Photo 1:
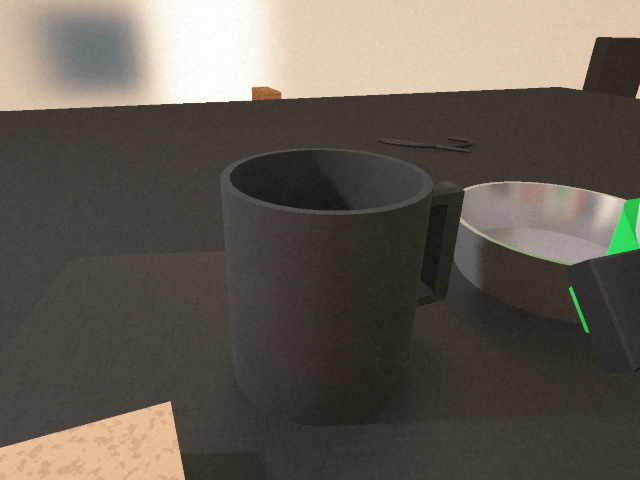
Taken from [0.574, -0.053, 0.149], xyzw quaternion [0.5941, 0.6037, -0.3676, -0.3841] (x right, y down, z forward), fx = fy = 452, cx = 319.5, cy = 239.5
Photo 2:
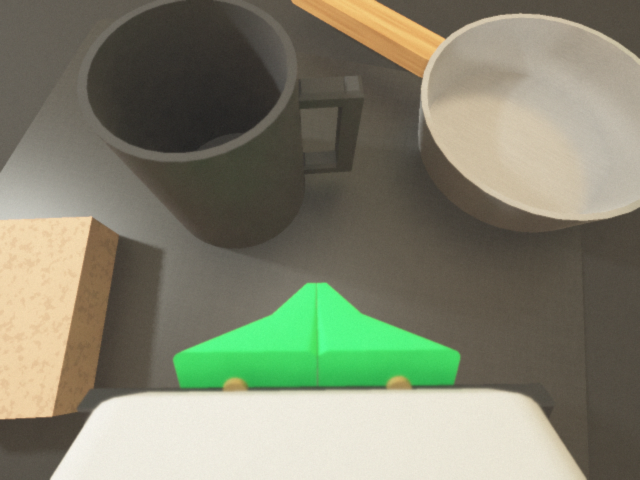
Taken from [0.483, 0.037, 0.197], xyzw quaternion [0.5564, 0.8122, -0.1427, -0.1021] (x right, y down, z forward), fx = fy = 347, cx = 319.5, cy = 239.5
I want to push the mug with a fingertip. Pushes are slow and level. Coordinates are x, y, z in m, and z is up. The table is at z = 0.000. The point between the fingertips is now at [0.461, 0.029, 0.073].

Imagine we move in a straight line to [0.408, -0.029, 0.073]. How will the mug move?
It slides along with almost no turn.

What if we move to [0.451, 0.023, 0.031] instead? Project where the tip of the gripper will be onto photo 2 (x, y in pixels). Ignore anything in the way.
[312, 289]

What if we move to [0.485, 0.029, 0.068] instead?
[291, 365]
